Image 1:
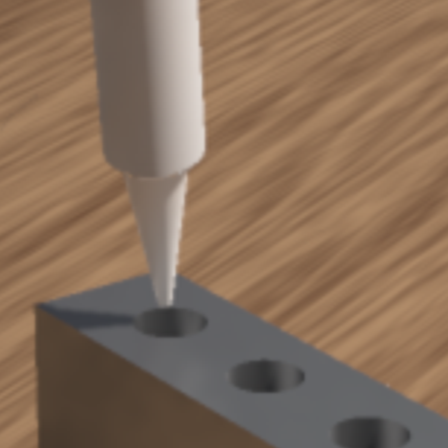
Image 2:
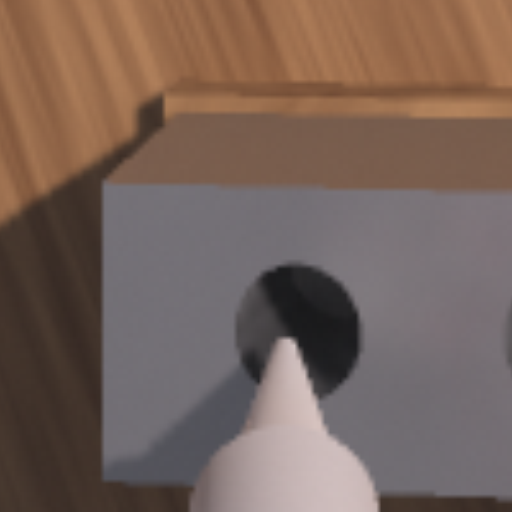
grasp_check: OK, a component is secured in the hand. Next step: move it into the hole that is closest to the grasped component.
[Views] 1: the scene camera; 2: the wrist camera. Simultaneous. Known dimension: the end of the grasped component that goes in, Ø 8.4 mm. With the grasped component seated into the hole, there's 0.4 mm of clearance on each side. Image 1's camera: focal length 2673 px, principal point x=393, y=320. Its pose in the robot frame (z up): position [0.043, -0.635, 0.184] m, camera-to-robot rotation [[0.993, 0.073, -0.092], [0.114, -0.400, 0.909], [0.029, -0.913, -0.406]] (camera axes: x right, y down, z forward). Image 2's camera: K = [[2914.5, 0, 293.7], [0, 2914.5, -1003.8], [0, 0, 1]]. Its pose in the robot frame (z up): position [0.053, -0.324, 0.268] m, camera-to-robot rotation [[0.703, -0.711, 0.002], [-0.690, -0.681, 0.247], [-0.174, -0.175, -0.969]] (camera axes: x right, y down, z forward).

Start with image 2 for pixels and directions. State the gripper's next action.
Swing the component's rear end 10° to the left and 10° toward the top of the picture, pivoting on its leading end. Then push it straight in.
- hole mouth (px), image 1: x=170, y=322
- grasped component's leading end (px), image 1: x=164, y=303
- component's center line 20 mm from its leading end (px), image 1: x=155, y=170
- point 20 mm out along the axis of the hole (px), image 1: x=169, y=171
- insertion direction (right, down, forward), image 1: [-0.03, 0.91, 0.41]
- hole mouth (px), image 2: x=297, y=332
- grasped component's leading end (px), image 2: x=285, y=349
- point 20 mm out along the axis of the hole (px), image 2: x=244, y=415
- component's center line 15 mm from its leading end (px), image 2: x=284, y=454
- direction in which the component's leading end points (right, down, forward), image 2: [0.00, 0.00, 1.00]
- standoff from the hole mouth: 2.6 mm
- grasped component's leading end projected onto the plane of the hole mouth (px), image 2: x=291, y=339
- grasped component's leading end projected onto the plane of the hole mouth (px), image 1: x=164, y=322
